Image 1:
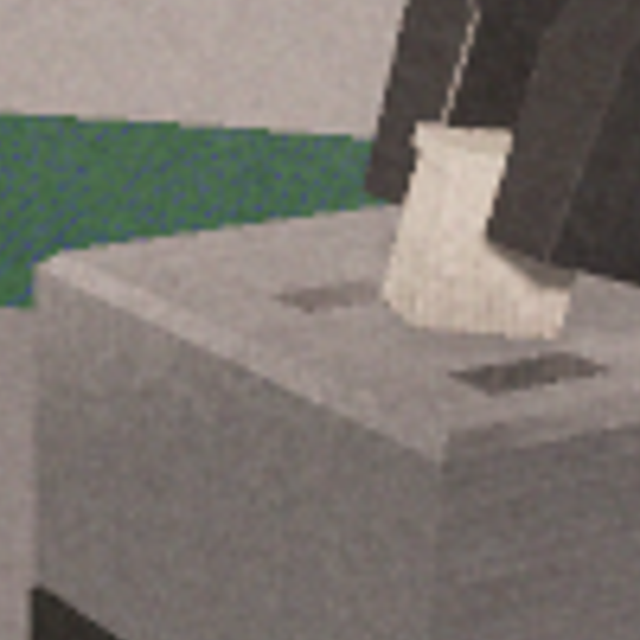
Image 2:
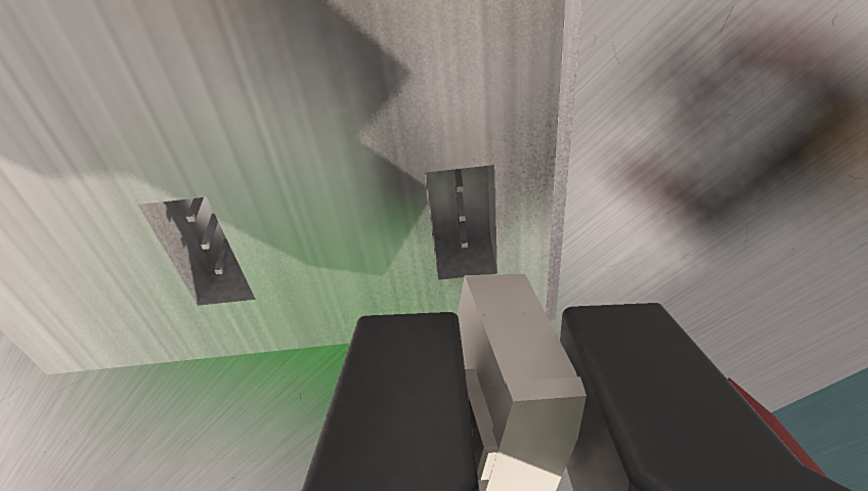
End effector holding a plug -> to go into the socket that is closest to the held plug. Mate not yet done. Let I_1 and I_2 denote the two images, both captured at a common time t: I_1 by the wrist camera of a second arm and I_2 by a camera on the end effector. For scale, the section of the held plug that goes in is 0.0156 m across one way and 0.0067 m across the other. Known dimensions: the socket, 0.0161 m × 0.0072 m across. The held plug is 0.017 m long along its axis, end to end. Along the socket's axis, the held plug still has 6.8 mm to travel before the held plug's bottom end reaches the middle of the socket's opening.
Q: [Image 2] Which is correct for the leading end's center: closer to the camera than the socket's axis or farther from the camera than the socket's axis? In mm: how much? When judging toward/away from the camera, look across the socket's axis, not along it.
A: Farther, 9 mm
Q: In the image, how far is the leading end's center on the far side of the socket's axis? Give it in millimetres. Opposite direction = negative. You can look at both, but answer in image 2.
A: 9
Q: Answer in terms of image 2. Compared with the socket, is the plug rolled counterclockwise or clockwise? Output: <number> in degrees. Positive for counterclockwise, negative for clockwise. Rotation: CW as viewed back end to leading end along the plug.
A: -13.6
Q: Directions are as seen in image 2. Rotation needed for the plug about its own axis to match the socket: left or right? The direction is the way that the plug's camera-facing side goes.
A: Left
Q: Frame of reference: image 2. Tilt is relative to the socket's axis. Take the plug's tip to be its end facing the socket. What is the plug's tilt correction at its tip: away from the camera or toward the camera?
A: The tip needs 6.4° toward the camera.
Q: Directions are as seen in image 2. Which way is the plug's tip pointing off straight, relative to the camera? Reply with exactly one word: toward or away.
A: away
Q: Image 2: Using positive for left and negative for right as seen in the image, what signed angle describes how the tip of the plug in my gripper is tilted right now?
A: 8.8°
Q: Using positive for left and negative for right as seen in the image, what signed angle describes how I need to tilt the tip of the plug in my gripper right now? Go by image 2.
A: -8.8°
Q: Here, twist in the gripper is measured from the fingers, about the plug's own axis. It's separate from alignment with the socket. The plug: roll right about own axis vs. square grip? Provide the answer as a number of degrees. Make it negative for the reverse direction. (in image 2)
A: 8.8
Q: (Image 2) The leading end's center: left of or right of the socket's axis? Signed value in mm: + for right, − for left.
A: 0
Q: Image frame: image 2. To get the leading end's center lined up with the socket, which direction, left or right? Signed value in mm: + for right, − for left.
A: 0
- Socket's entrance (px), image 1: (531, 372)
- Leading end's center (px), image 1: (468, 320)
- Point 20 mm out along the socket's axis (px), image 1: (548, 172)
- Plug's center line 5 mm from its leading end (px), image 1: (482, 271)
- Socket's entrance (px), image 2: (463, 227)
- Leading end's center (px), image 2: (481, 327)
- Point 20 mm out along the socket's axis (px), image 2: (485, 384)
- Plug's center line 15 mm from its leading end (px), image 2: (523, 439)
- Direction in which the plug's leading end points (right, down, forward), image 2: [-0.19, -0.58, 0.79]
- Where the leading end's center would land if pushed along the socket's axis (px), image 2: (475, 283)
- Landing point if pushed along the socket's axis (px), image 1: (463, 389)
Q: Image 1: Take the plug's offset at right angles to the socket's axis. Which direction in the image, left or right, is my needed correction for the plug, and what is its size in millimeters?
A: Right, 6 mm
